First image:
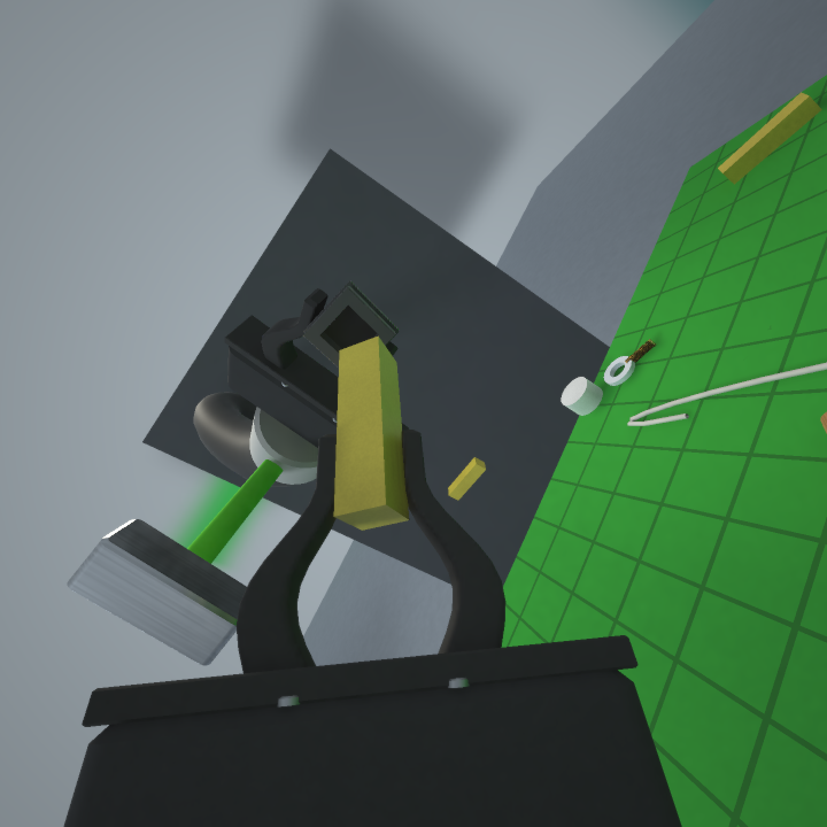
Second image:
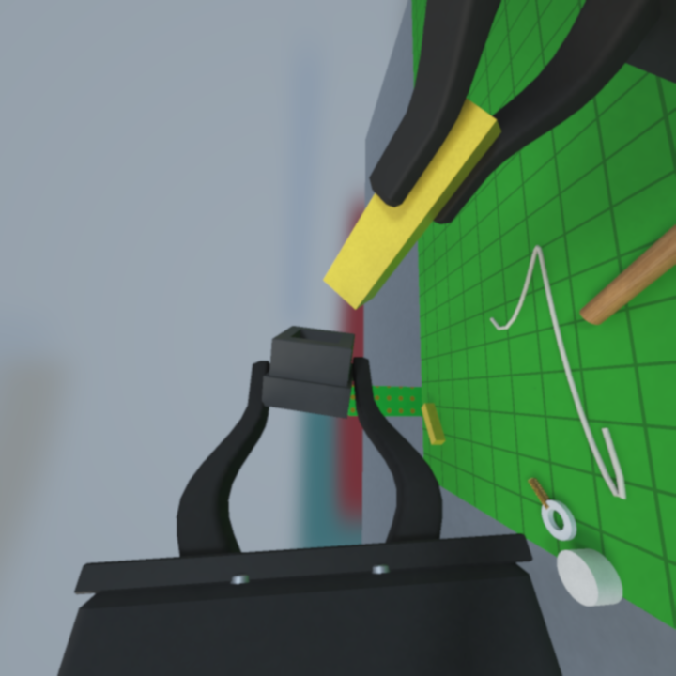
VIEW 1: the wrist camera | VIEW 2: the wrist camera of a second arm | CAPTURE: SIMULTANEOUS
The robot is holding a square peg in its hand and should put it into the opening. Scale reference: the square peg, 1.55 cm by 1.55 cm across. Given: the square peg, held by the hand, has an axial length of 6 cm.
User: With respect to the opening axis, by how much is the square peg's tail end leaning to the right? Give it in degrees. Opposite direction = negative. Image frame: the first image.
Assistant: 1
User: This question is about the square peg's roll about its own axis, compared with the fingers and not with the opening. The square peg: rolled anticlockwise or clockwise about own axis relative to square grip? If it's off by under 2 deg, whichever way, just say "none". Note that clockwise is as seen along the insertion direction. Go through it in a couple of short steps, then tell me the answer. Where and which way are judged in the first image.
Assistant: Across its leading end, its midline runs from (350, 363) to (388, 349)
Square in the fingers, that would run from (347, 357) to (390, 355)
So it's rolled about 24° anticlockwise
So: Anticlockwise
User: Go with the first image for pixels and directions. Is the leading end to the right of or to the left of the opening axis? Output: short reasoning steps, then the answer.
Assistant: Leading end at (369, 356), opening at (349, 335)
Gap along the axis ≈ 18.2 mm
Pushed straight in, it lands at (369, 348)
Its miss has a component of 19.7 px to the right
Scale that way ≈ 2.46 px/mm
Offset = 19.7 / 2.46 = 8.0 mm
So: Right
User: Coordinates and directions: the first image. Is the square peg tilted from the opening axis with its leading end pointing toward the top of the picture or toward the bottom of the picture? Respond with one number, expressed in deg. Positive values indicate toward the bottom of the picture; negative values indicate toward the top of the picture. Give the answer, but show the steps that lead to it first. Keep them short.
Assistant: Leading end at (369, 356)
50 mm back along its center line: (372, 483)
If it were straight, that would be at (364, 396)
The difference has a component of 102.4 px toward the bottom of the picture
At about 3.42 px/mm, that's 102.4 / 3.42 = 29.9 mm
Its tail end leans asin(29.9 / 50) = 37° that way, so its leading end points toward the top of the picture
So: -37
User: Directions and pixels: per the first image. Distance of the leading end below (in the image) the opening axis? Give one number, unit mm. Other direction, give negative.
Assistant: 5.3
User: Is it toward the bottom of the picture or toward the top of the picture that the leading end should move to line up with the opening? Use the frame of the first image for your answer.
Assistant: Up
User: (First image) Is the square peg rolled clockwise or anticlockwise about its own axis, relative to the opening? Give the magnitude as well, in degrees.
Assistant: Clockwise, 19 deg
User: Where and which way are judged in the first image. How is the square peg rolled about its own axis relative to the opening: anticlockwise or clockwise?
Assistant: Clockwise
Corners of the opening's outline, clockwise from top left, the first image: (348, 304), (379, 335), (351, 364), (319, 335)
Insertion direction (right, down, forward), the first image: [-0.09, -0.33, 0.94]
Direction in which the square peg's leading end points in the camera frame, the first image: [-0.08, -0.83, 0.55]
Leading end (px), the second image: (349, 289)
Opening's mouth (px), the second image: (318, 335)
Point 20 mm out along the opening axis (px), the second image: (323, 281)
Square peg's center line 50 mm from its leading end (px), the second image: (444, 150)
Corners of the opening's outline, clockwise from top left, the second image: (290, 337), (300, 328), (342, 334), (338, 343)
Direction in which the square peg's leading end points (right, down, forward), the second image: [-0.48, 0.64, 0.60]
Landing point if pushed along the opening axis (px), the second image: (343, 337)
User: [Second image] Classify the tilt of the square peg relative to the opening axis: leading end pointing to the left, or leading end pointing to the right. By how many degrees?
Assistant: Left, 23 deg
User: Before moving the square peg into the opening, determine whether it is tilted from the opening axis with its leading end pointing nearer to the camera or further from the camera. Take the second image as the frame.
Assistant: Further
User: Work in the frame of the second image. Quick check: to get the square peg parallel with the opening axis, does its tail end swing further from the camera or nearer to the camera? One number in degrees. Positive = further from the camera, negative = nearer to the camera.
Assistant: 29
